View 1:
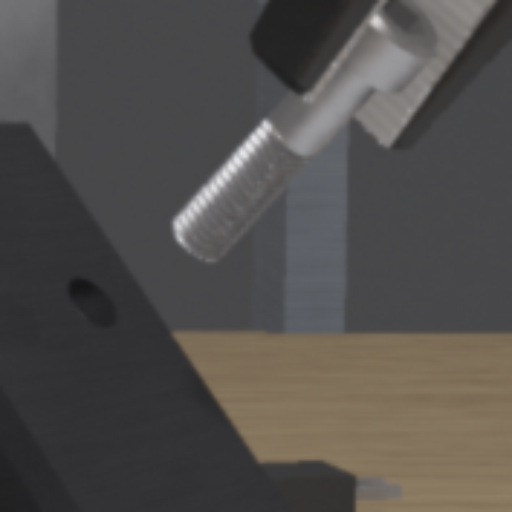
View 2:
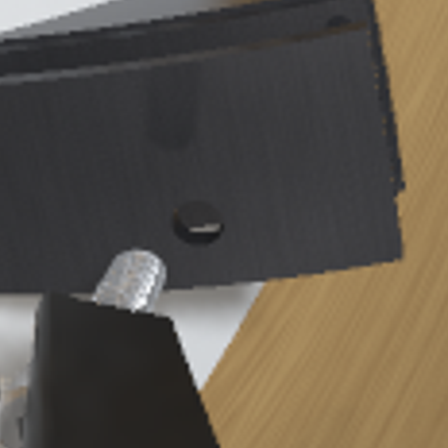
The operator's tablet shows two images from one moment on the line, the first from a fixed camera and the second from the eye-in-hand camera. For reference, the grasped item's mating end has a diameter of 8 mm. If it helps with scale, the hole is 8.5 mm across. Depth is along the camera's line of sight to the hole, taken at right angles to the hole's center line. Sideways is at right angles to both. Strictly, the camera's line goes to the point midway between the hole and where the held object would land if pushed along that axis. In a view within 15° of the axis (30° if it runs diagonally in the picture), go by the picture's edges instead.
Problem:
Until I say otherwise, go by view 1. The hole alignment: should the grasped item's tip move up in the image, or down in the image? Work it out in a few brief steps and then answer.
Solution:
Tip at (196, 239), hole at (92, 302)
Gap along the axis ≈ 19.9 mm
Pushed straight in, it lands at (101, 331)
Its miss has a component of 26.6 px down in the image
Scale that way ≈ 7.49 px/mm
Offset = 26.6 / 7.49 = 3.6 mm
Answer: Up
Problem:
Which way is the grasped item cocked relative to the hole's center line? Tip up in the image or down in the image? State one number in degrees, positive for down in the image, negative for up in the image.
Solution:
3
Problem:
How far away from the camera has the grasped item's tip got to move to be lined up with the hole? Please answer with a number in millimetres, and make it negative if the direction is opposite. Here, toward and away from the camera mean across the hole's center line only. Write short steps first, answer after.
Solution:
View 1: tip at (196, 239), hole at (92, 302)
View 2: tip at (138, 272), hole at (197, 223)
Let g be the gap along the axis, d the offset away from view 1's camera, and s the offset downward in view 1
s ≈ 3.5 mm
In view 1 it looks 15.2 mm out along the axis: 0.86 g + 0.51 d = 15.2
In view 2 it looks -5.1 mm across the axis (right is positive): 0.75 d - 0.66 s = -5.1
Solving: g = 19.9 mm, d = -3.7 mm
Answer: 3.7
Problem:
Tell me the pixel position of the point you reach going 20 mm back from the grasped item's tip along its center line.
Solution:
(289, 138)
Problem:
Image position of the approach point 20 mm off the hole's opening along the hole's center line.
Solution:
(187, 210)
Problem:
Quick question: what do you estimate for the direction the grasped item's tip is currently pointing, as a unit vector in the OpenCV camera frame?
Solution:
[-0.55, 0.65, 0.52]
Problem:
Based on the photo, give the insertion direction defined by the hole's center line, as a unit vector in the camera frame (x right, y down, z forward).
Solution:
[-0.61, 0.62, 0.49]
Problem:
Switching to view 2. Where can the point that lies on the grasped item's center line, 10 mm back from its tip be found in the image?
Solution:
(122, 302)
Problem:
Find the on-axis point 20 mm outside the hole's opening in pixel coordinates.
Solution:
(173, 283)
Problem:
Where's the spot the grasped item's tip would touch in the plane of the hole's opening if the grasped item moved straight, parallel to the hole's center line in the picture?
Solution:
(167, 214)
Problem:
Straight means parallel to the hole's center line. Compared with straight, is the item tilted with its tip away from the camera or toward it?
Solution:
It's tilted with its tip away from the camera.
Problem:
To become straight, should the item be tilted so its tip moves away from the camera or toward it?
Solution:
It should be tilted so its tip moves toward the camera.
